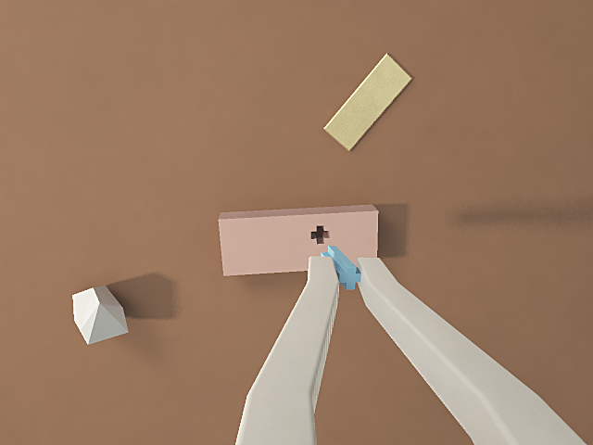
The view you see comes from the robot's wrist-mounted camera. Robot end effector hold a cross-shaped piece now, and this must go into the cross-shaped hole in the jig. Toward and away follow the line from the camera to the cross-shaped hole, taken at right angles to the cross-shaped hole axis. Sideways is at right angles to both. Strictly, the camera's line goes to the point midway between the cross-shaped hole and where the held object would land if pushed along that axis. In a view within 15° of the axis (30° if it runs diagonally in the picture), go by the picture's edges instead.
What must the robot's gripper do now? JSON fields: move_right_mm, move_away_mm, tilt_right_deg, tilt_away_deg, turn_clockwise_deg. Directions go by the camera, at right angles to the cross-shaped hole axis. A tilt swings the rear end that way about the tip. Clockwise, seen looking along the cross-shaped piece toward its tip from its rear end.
{"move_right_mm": -1.0, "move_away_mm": 2.6, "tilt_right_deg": -8, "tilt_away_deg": 0, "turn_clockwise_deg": -4}
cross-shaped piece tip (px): (331, 255)
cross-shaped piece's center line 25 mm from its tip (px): (349, 276)
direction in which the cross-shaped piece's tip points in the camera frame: [-0.21, -0.24, 0.95]
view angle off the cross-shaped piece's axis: 25°
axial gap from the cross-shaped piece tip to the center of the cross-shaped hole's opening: 37.2 mm
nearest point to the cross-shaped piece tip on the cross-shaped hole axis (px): (331, 261)
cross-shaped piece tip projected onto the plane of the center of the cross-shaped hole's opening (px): (320, 229)
